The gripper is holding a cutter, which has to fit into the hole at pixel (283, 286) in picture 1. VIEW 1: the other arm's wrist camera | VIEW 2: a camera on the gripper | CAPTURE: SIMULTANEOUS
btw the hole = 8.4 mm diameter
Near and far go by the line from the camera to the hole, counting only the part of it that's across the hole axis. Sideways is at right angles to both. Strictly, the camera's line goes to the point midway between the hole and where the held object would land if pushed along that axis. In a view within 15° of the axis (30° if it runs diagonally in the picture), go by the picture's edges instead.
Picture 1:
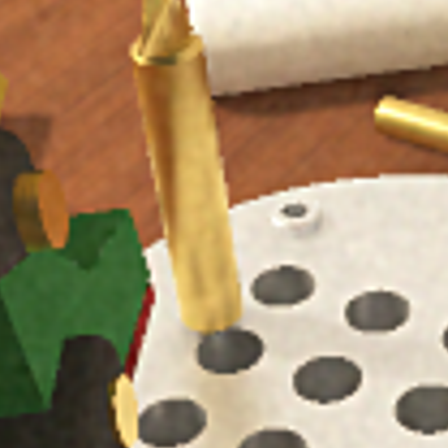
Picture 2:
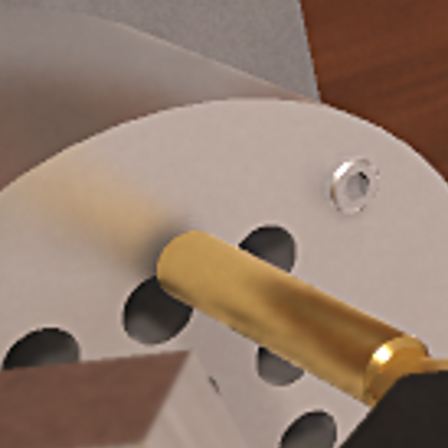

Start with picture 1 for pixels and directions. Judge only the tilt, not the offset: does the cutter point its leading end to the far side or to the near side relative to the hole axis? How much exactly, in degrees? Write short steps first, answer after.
If it were straight, the cutter would be seen about 51° from end-on
It's seen about 51° from end-on
Its back end leans 51 - 51 = 0°
=> 0°

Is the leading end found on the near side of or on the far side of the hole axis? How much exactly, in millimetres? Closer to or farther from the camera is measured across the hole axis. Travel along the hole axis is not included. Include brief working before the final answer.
Picture 1: leading end at (212, 316), hole at (283, 286)
Picture 2: leading end at (186, 262), hole at (264, 259)
Let g be the gap along the axis, d the offset away from picture 1's camera, and s the offset to the right in picture 1
s ≈ -9.3 mm
In picture 1 it looks -2.5 mm out along the axis: 0.79 g + 0.62 d + 0.02 s = -2.5
In picture 2 it looks 4.1 mm across the axis (down is positive): -0.99 d + 0.1 s = 4.1
Solving: g = 1.1 mm, d = -5.1 mm
=> 5.1 mm to the near side
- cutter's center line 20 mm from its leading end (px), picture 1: (189, 182)
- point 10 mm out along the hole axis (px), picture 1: (274, 222)
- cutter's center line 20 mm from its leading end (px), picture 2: (291, 318)
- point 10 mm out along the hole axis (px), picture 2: (315, 284)
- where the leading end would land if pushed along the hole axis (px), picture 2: (181, 259)
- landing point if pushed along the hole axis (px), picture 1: (213, 322)
